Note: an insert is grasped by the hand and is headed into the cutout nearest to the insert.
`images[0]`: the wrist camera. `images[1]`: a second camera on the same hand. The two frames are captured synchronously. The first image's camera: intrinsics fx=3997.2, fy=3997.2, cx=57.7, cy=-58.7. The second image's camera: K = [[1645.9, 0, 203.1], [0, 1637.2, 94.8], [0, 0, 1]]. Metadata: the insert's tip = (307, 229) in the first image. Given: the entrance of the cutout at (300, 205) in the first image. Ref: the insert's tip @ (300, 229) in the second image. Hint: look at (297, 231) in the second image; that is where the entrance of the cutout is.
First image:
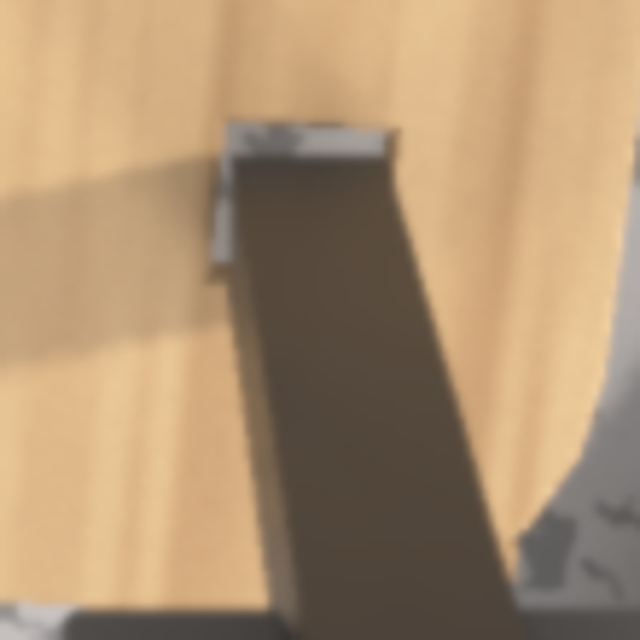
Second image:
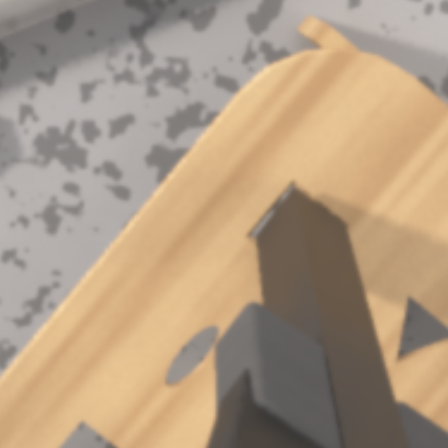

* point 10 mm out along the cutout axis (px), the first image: (314, 278)
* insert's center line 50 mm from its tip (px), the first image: (373, 548)
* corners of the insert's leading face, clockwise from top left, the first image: (229, 154), (386, 154), (383, 304), (228, 304)
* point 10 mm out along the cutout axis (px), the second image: (306, 245)
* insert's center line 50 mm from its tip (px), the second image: (326, 363)
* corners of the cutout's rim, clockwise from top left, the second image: (293, 184), (344, 226), (301, 277), (250, 236)
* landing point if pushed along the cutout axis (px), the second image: (298, 226)
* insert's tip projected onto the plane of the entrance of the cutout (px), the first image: (304, 216)

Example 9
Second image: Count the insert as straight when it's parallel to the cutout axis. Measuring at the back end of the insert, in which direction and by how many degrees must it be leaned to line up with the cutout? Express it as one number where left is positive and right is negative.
-3°

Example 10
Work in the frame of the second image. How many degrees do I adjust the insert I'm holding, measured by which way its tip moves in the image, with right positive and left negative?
-3°

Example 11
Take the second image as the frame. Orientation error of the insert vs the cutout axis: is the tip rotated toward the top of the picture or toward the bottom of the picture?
up

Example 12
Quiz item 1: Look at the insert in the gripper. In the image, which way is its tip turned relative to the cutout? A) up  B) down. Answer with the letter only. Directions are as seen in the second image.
A
